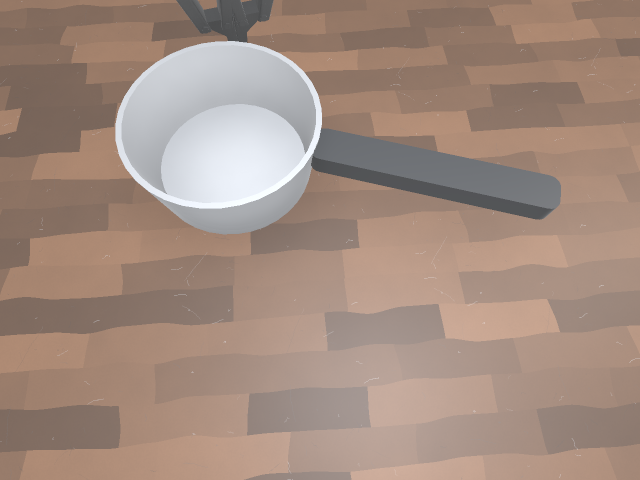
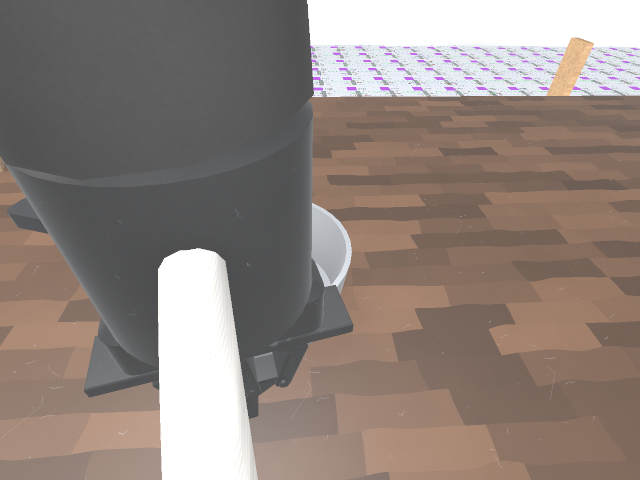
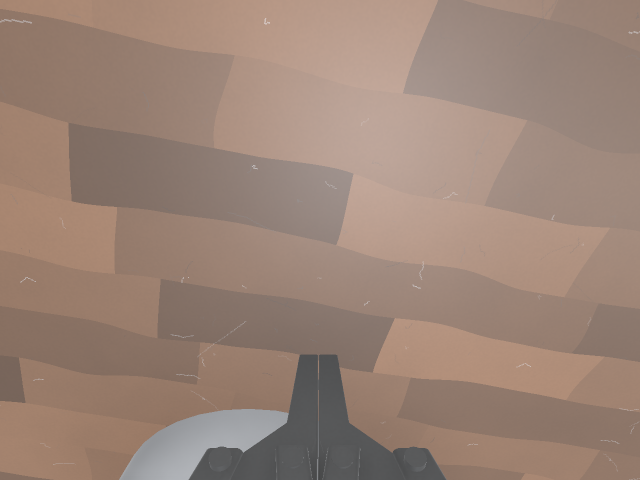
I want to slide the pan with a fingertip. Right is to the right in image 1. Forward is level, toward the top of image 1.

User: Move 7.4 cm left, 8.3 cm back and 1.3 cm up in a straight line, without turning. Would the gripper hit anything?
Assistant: Yes
